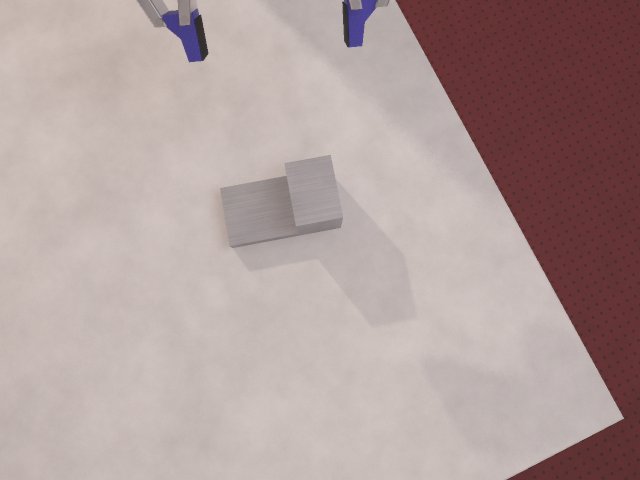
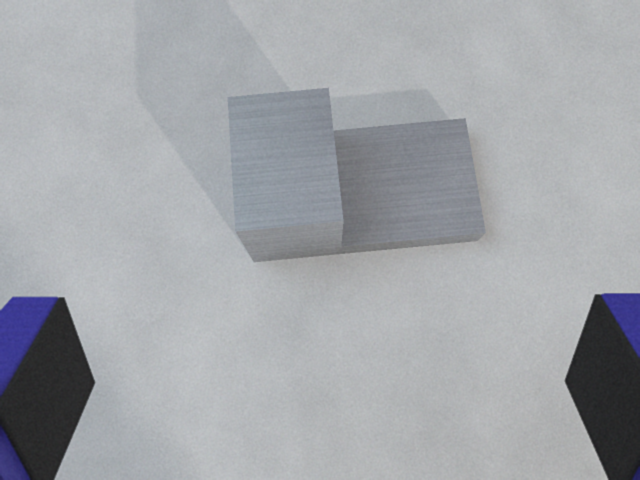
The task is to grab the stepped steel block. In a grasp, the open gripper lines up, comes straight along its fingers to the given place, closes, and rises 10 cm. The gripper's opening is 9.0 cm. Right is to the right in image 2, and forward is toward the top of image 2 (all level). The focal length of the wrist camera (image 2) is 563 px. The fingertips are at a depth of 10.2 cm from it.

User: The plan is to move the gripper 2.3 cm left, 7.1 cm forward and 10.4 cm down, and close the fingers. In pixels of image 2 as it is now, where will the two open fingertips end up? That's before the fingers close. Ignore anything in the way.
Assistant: (154, 181) and (382, 179)

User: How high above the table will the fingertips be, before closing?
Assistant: 3.2 cm

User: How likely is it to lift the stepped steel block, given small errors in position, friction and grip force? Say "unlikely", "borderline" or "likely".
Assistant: likely
